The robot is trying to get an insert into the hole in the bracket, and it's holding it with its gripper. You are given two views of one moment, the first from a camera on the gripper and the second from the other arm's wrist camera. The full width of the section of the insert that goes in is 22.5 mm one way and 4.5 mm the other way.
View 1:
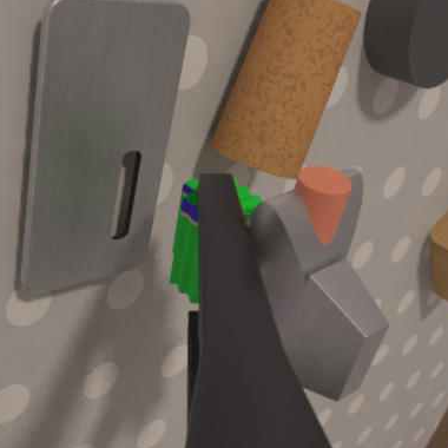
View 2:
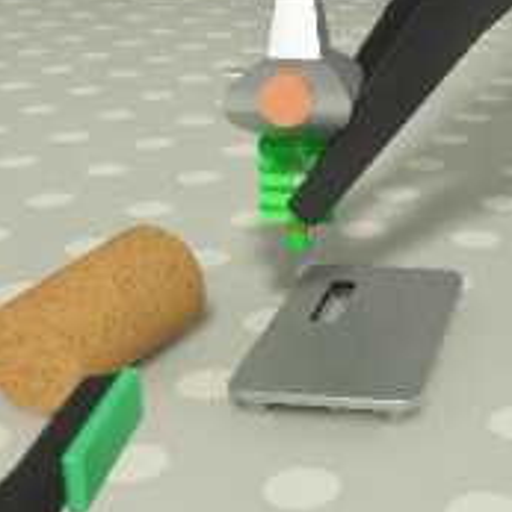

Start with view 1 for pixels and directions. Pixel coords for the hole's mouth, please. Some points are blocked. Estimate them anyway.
(125, 196)

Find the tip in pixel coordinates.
(184, 217)

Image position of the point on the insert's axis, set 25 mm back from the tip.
(255, 276)

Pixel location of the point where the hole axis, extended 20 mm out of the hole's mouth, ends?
(178, 231)

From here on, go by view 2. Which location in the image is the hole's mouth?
(333, 300)

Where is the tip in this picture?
(301, 238)

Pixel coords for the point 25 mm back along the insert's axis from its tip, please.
(300, 126)

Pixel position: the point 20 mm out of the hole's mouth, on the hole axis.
(330, 217)

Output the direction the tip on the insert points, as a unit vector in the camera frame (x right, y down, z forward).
[-0.03, 0.96, 0.26]

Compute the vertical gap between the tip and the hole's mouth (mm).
14.5 mm

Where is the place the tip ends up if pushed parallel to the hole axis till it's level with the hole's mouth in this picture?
(304, 298)

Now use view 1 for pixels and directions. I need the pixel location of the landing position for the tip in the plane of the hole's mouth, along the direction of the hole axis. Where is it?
(146, 194)

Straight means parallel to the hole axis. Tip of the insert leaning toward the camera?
Yes

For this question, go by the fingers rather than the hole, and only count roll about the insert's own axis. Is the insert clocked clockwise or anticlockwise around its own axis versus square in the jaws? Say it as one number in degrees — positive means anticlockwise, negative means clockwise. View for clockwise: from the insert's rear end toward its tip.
-7

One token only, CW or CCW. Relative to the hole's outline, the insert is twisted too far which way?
CCW

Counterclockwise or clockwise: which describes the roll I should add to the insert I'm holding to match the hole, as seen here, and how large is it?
Clockwise, 10°.

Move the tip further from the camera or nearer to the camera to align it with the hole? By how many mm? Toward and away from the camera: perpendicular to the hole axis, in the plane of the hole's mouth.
Nearer, 5.9 mm

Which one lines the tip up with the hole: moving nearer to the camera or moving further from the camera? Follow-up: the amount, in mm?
Nearer, 5.9 mm

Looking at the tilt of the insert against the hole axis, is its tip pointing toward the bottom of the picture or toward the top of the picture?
Up

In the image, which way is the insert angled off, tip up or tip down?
Tip up

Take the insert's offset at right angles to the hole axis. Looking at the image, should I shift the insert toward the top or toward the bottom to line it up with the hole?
Shift it toward the bottom of the image.

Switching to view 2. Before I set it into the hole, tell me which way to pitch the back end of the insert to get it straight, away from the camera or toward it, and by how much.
Toward the camera by 6°

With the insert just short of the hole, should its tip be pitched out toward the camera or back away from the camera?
Back away from the camera
